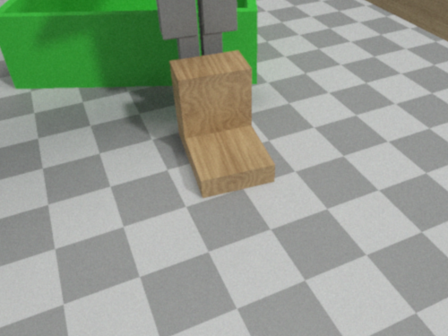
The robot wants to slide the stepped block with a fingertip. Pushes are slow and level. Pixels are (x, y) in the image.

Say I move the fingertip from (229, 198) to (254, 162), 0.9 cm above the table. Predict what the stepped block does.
It slides, and turns counterclockwise by about 15° (seen from above).

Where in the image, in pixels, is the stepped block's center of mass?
(216, 118)

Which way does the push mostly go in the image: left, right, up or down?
up
